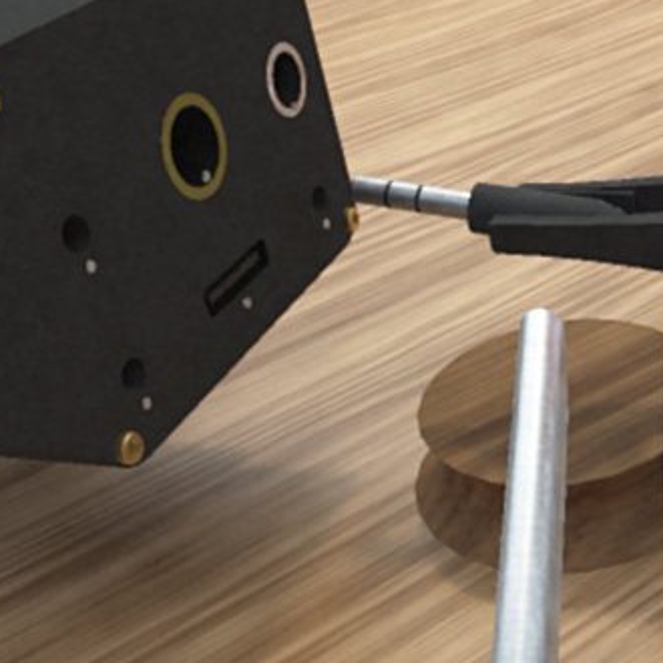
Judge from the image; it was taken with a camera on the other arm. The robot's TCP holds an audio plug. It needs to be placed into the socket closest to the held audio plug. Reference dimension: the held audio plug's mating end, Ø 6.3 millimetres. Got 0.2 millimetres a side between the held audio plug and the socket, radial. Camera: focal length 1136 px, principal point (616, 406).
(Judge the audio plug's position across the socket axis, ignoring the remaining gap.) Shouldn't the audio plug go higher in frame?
No
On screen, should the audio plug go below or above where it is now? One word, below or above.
below
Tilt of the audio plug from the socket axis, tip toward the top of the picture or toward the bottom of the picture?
up
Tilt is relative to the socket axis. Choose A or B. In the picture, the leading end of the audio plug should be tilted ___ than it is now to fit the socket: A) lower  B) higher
A
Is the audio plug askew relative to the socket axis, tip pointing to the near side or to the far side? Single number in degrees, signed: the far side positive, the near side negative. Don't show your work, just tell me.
-2.5
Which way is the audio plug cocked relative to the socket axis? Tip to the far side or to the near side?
near side
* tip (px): (353, 188)
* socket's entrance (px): (319, 199)
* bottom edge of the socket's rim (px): (319, 214)
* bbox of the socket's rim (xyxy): [311, 185, 326, 214]
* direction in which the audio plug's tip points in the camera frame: [-0.96, -0.18, 0.19]
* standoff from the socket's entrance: 9.6 mm
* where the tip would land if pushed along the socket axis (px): (316, 188)
